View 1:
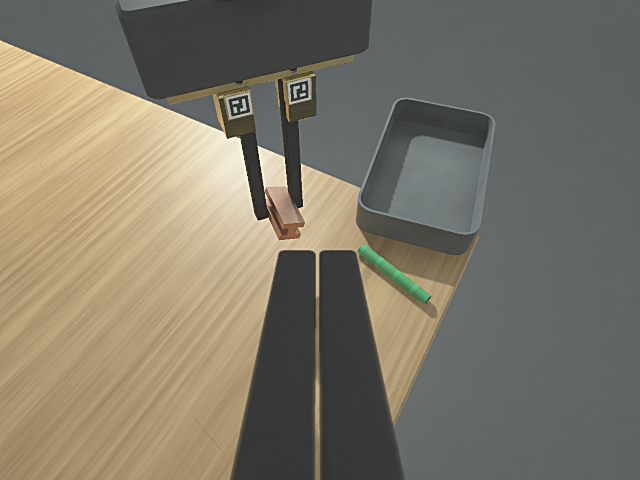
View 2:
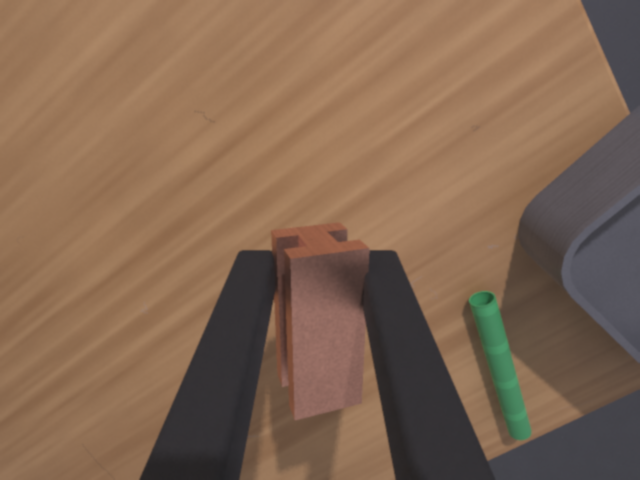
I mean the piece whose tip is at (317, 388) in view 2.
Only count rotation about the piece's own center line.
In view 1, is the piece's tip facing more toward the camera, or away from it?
toward
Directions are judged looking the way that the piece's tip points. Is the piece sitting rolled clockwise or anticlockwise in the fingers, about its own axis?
anticlockwise
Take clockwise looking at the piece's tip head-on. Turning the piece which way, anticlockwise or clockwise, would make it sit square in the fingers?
anticlockwise
